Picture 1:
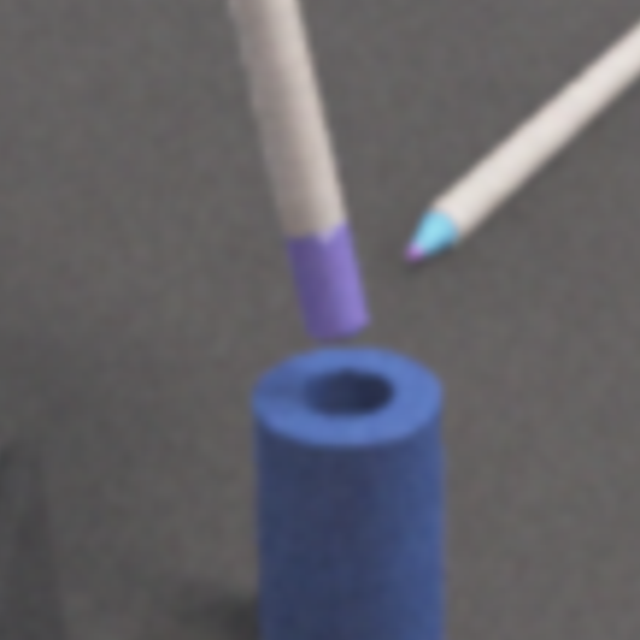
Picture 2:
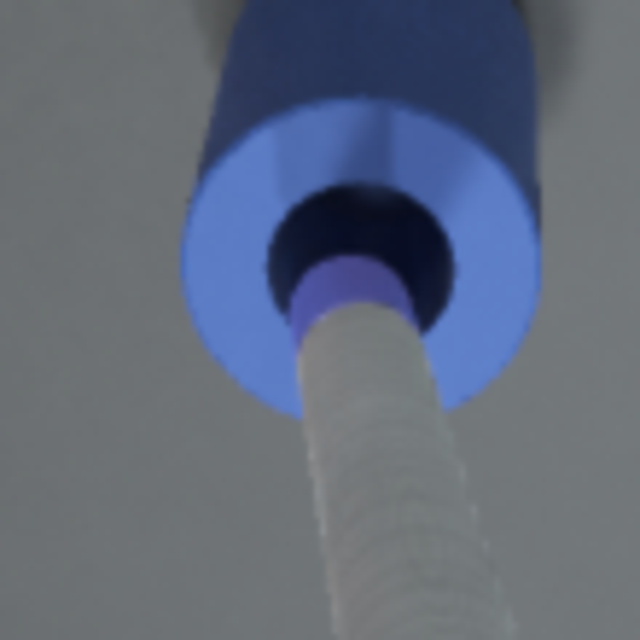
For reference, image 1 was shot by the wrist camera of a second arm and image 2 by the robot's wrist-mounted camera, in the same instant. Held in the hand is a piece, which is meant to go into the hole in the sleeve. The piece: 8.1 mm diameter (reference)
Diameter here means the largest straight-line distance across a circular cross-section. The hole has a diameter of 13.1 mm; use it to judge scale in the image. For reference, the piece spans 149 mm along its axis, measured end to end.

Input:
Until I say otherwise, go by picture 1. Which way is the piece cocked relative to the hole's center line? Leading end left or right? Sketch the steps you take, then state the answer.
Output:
Leading end at [338, 331]
30 mm back along its center line: [287, 112]
If it were straight, that would be at [333, 115]
The difference has a component of 45.3 px left
At about 7.87 px/mm, that's 45.3 / 7.87 = 5.8 mm
Its back end leans asin(5.8 / 30) = 11° that way, so its leading end points right
Answer: Right
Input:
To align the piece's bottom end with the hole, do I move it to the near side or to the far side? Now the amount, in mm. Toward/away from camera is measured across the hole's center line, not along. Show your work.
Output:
Picture 1: leading end at [338, 331], hole at [346, 393]
Picture 2: leading end at [349, 312], hole at [360, 270]
Let g be the gap along the axis, d the offset away from picture 1's camera, and s the offset to the right in picture 1
s ≈ -0.9 mm
In picture 1 it looks 7.8 mm out along the axis: 0.87 g + 0.49 d = 7.8
In picture 2 it looks -0.4 mm across the axis (right is positive): 0.99 d + 0.13 s = -0.4
Solving: g = 9.1 mm, d = -0.3 mm
Answer: 0.3 mm to the far side
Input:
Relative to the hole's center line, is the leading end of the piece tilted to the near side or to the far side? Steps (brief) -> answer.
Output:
If it were straight, the piece would be seen about 63° from end-on
It's seen about 69° from end-on
Its back end leans 69 - 63 = 6° to the far side, so its leading end points to the near side
Answer: Near side
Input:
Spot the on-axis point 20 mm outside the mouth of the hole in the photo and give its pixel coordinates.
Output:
[343, 253]
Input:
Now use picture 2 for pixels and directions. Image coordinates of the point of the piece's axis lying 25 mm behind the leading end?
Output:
[372, 408]
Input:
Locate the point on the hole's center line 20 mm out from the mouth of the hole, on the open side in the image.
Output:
[347, 396]
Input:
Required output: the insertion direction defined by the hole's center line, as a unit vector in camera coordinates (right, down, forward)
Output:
[0.01, -0.45, 0.89]
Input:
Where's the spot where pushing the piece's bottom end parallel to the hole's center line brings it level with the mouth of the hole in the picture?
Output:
[355, 258]
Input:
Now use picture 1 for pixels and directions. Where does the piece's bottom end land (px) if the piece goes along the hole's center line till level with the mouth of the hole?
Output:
[339, 394]
